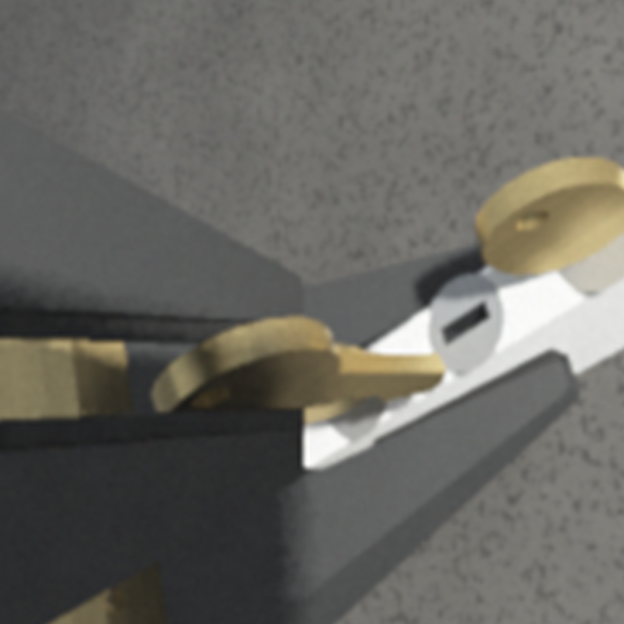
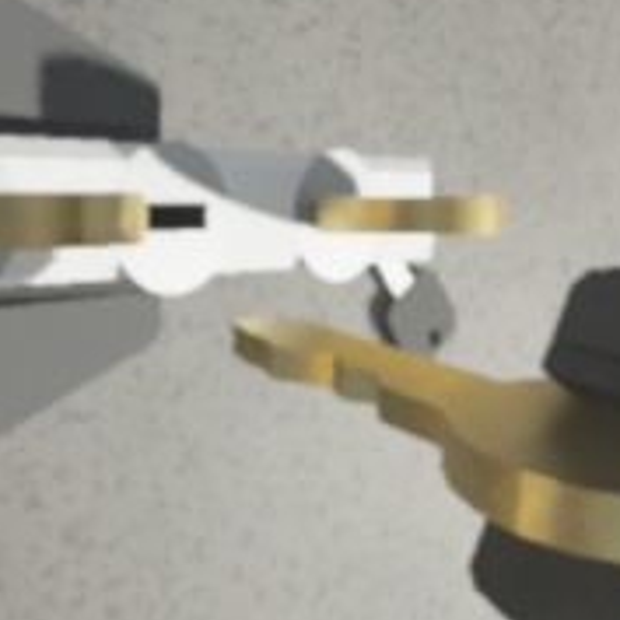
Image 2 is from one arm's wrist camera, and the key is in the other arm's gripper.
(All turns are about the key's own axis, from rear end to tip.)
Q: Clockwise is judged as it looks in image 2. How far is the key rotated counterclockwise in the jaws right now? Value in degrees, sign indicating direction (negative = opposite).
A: 29.8
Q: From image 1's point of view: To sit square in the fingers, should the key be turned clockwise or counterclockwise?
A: clockwise
